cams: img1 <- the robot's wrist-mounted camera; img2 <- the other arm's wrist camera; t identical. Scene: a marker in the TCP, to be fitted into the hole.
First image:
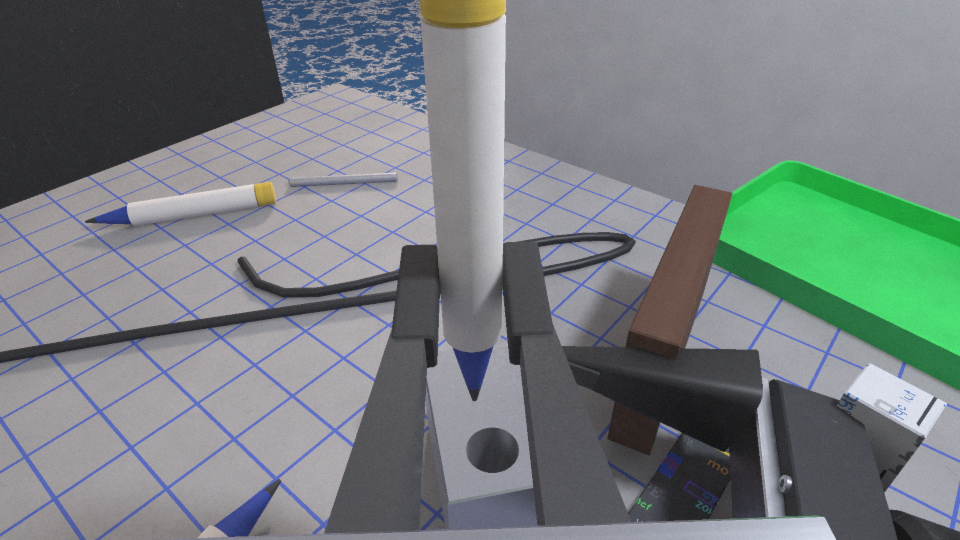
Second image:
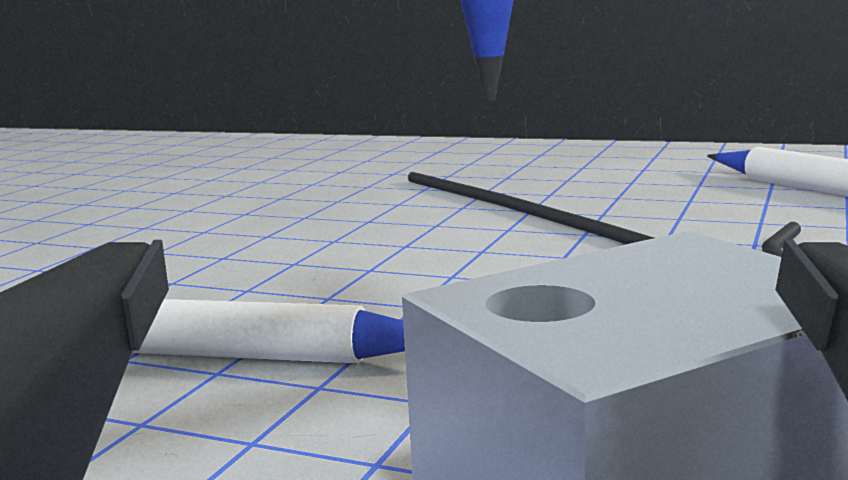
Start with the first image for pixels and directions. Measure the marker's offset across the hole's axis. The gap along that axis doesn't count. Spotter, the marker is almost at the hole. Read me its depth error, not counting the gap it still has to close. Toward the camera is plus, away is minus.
+5.3 mm
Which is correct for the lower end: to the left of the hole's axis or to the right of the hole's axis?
Left
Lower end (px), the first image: (474, 399)
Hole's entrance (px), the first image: (492, 449)
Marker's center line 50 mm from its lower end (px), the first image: (470, 255)
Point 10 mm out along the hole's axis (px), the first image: (492, 430)
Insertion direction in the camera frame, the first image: [0.01, 0.79, 0.62]
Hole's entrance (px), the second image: (540, 302)
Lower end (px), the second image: (490, 100)
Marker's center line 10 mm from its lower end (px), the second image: (488, 31)
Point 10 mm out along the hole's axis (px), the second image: (538, 240)
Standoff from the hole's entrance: 31.2 mm
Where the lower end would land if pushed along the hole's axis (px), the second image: (496, 297)
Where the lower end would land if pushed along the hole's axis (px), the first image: (476, 464)
